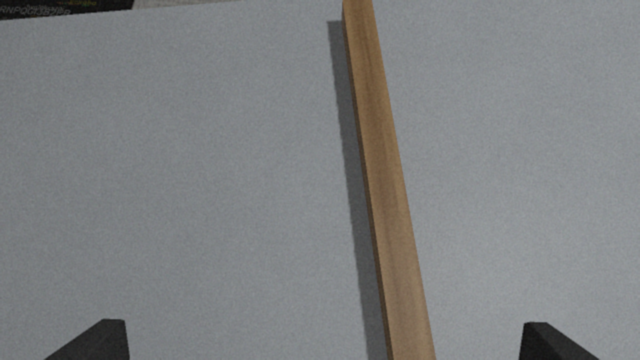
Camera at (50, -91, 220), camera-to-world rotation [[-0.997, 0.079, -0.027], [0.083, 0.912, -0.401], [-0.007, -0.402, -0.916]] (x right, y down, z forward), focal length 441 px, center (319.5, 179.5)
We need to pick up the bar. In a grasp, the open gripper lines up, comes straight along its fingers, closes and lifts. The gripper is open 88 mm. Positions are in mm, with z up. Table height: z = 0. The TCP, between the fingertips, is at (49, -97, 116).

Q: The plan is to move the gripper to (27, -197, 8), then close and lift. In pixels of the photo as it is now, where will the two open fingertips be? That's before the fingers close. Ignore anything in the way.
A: (267, 154) and (431, 155)

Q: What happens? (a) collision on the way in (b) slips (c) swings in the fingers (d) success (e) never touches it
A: d
